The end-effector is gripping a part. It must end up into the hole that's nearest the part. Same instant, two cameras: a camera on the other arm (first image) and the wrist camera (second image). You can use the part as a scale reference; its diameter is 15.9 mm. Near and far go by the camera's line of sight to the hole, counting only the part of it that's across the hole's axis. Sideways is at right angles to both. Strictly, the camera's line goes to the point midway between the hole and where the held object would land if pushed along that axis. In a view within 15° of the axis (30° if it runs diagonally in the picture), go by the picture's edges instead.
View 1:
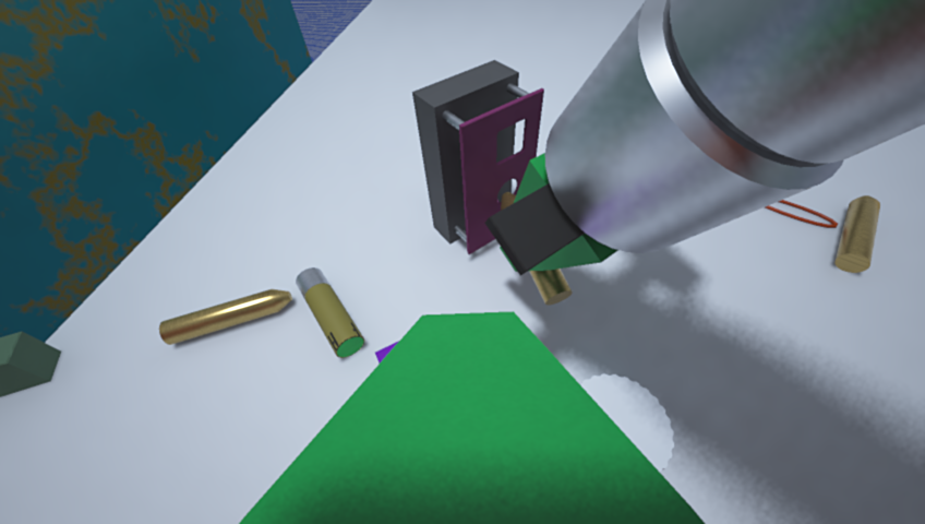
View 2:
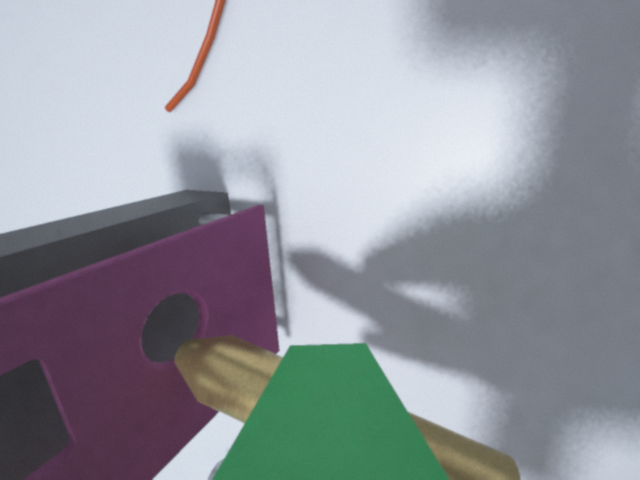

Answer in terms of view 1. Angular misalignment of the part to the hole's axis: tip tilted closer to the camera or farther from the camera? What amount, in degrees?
2° farther
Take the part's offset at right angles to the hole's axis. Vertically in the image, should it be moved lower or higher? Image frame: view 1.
Higher
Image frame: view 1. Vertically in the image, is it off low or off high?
Low
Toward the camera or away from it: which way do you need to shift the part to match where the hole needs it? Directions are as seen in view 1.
Away
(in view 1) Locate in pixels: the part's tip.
(506, 195)
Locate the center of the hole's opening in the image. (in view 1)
(508, 192)
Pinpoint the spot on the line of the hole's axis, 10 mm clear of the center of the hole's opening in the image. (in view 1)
(519, 200)
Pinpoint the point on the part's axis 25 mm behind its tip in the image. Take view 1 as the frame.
(522, 226)
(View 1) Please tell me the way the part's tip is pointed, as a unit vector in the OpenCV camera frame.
[-0.33, -0.83, 0.45]
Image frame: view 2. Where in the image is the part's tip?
(183, 351)
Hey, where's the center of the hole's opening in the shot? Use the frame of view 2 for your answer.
(177, 329)
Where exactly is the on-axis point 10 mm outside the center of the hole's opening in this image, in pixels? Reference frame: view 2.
(206, 339)
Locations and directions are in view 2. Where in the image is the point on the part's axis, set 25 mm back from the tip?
(275, 394)
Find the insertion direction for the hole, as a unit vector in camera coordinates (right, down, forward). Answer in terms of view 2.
[-0.87, -0.12, 0.47]
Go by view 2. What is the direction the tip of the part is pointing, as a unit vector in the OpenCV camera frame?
[-0.93, -0.33, 0.19]
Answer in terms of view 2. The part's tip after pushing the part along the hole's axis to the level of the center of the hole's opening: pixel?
(175, 348)
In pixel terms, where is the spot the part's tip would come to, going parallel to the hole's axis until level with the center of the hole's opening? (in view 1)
(503, 193)
